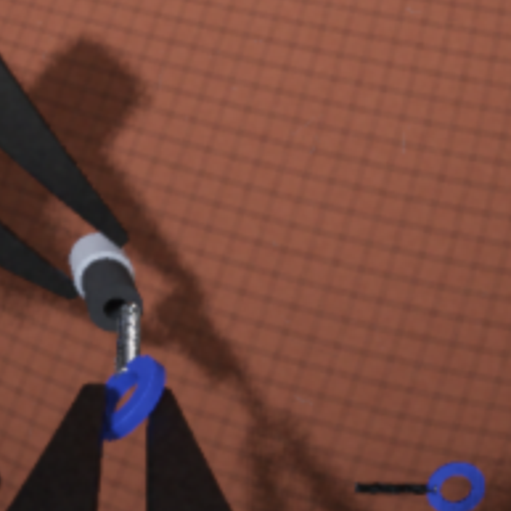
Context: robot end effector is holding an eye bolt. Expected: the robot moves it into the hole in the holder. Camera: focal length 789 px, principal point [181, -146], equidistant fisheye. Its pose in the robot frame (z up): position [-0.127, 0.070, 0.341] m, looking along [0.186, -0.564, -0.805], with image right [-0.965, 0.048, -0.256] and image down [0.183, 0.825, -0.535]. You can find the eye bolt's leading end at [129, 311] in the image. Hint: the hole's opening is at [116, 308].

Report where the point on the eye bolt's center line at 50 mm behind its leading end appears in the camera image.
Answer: [124, 423]
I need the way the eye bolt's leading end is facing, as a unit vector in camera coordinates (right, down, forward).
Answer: [-0.04, 0.03, 1.00]
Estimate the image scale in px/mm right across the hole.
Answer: 3.6
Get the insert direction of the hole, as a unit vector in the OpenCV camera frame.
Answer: [-0.21, 0.17, 0.96]
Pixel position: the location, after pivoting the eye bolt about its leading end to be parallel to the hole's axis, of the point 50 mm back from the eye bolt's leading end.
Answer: [165, 395]
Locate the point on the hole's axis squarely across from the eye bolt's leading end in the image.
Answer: [119, 317]
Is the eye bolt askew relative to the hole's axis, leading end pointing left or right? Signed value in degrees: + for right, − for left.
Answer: 12
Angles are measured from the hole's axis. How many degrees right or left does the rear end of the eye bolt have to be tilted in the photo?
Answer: 12° right.
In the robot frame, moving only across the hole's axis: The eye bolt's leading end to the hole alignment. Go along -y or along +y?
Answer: +y
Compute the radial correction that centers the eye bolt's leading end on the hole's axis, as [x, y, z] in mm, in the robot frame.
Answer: [2.8, 1.6, 0.6]
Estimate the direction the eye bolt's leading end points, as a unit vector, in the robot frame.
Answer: [0.23, -0.54, -0.81]
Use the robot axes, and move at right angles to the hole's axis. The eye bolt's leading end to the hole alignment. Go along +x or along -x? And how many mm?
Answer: +x, 2.8 mm
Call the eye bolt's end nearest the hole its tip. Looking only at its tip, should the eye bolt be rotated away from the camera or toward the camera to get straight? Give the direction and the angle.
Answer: Away from the camera, 5°
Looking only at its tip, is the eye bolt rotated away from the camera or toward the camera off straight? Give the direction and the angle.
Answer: Toward the camera, 5°
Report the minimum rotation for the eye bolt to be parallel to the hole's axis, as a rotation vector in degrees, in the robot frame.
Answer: [6, -9, 8]
